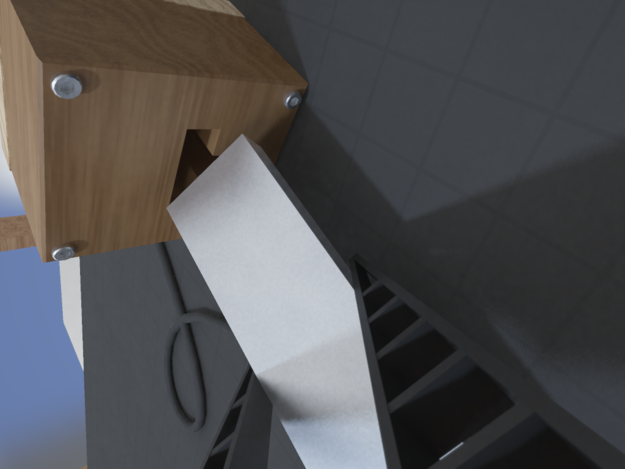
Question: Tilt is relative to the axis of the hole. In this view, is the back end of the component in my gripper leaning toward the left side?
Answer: Yes

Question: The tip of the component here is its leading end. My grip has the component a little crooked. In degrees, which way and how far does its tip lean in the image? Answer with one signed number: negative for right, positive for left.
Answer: -2°

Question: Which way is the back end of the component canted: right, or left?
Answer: It's canted left.

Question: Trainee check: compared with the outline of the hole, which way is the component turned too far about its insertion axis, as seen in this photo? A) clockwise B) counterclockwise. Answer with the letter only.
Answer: A

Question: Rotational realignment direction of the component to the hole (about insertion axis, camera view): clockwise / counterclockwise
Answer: counterclockwise

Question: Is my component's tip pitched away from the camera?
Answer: No.

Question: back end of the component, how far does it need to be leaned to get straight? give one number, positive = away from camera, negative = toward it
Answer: -3°

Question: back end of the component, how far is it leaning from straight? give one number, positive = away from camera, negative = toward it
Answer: +3°
